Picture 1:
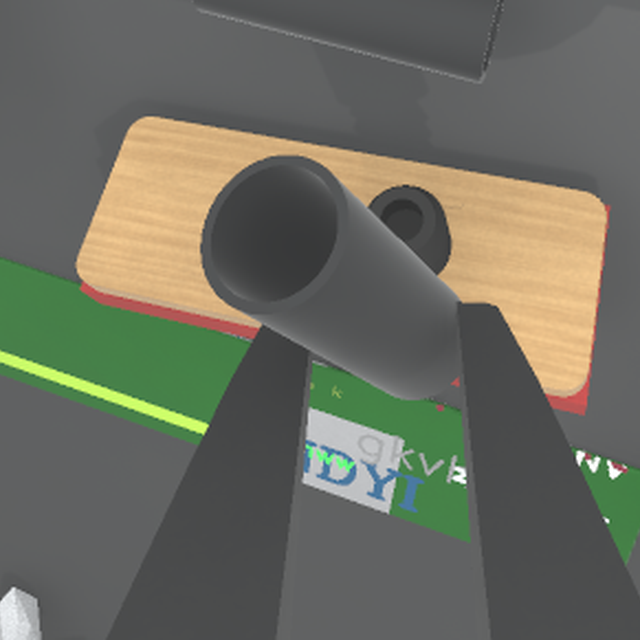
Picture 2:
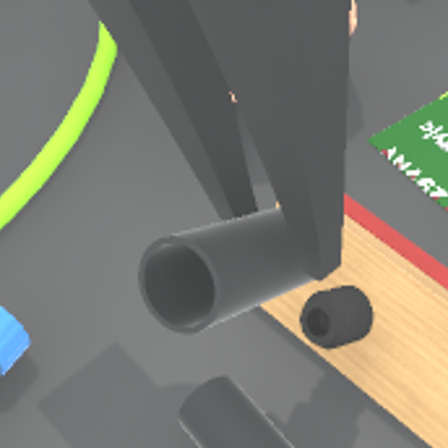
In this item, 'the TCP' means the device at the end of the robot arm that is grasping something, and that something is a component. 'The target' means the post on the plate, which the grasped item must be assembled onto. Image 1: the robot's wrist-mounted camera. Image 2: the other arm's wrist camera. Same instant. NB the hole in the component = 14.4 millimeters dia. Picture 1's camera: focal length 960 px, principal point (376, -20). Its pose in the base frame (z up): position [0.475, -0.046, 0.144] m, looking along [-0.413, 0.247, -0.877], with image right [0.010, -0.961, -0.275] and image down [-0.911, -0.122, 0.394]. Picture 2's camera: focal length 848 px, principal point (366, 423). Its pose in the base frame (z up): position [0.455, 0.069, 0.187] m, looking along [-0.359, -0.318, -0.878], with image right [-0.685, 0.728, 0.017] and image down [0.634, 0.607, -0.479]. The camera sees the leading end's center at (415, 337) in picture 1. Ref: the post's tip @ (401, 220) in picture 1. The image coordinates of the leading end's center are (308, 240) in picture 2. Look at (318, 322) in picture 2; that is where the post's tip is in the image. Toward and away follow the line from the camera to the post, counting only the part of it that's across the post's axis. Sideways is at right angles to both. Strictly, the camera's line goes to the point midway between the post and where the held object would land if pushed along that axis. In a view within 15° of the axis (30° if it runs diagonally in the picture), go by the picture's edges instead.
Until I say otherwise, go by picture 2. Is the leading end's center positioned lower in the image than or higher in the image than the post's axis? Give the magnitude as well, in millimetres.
18 mm higher

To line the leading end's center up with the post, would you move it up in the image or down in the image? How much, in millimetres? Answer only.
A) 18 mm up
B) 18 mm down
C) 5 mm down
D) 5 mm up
B

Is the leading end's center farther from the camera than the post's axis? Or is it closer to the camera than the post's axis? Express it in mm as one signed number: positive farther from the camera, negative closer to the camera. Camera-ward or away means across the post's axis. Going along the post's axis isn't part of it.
-7

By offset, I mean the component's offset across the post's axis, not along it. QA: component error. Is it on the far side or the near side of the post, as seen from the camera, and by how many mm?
Near side, 7 mm

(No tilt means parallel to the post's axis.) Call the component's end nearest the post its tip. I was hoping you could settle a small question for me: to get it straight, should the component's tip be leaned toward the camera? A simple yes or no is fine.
Yes

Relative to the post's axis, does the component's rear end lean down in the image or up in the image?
down

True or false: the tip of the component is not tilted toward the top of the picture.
False
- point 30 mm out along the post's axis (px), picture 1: (374, 146)
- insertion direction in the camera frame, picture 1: [0.15, 0.54, 0.83]
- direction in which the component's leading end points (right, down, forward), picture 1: [0.33, 0.52, 0.79]
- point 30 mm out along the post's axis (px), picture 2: (230, 346)
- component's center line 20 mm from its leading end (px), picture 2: (262, 256)
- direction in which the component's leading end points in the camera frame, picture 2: [0.40, -0.34, 0.85]
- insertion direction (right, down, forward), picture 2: [0.56, -0.26, 0.79]
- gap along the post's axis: 6 mm
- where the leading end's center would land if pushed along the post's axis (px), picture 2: (325, 237)
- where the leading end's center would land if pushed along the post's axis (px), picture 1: (420, 347)
